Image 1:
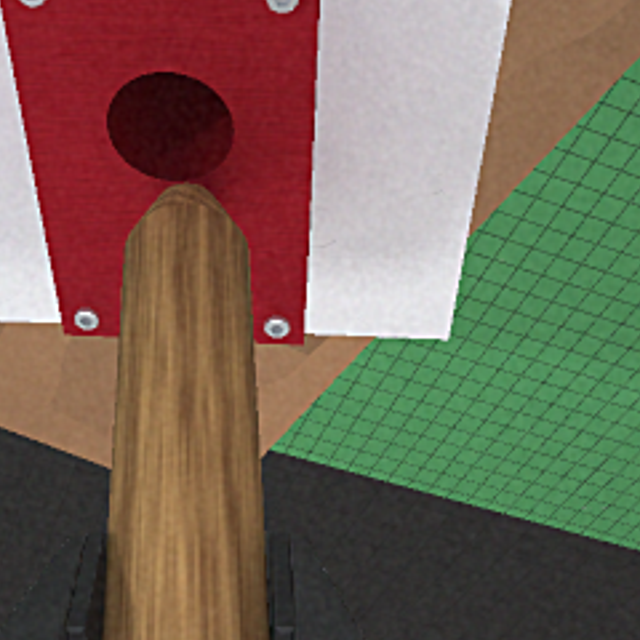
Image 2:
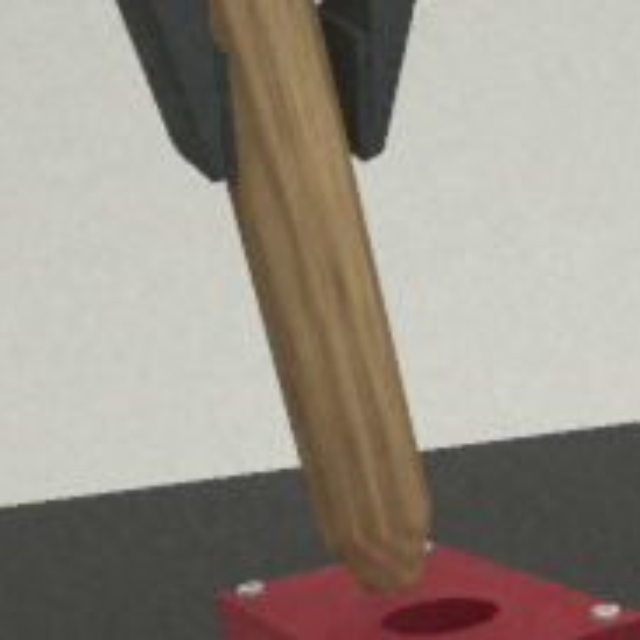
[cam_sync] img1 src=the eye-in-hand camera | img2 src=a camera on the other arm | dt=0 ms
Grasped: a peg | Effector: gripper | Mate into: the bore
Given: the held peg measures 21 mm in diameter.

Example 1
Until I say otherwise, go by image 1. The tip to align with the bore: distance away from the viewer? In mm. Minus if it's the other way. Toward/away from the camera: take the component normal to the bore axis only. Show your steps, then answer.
Image 1: tip at x=186, y=208, bore at x=170, y=129
Image 2: tip at x=391, y=584, bore at x=440, y=615
Let g be the gap along the axis, d the offset away from image 1's camera, and s the offset to the right in image 1
s ≈ 5.2 mm
In image 1 it looks 12.6 mm out along the axis: 0.58 g + 0.81 d - 0.02 s = 12.6
In image 2 it looks 7.0 mm out along the axis: 0.96 g + 0.28 d - 0.07 s = 7.0
Solving: g = 3.9 mm, d = 12.9 mm
Final answer: -12.9

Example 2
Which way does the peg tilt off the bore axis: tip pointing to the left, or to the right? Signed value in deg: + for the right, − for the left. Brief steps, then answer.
Tip at x=186, y=208
50 mm back along its center line: x=186, y=425
If it were straight, that would be at x=150, y=426
The difference has a component of 35.0 px to the right
At about 6.88 px/mm, that's 35.0 / 6.88 = 5.1 mm
Its back end leans asin(5.1 / 50) = 6° that way, so its tip points to the left
Final answer: -6

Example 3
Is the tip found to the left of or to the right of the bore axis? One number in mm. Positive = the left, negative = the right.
-5.2

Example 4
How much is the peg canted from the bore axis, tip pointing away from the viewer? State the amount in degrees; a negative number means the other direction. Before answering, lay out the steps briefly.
Tip at x=186, y=208
50 mm back along its center line: x=186, y=425
If it were straight, that would be at x=150, y=426
The difference has a component of 5.8 px toward the viewer
At about 4.39 px/mm, that's 5.8 / 4.39 = 1.3 mm
Its back end leans asin(1.3 / 50) = 1° that way, so its tip points away from the viewer
Final answer: 1

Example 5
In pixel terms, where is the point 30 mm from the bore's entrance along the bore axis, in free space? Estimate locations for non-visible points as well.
x=147, y=245

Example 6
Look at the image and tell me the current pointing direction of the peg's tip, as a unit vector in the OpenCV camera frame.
[-0.03, -0.76, 0.65]

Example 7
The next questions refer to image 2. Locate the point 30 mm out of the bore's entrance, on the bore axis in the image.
x=418, y=450

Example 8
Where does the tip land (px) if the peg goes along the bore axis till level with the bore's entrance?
x=394, y=604

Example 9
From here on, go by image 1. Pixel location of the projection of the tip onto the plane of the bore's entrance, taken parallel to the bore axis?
x=189, y=194
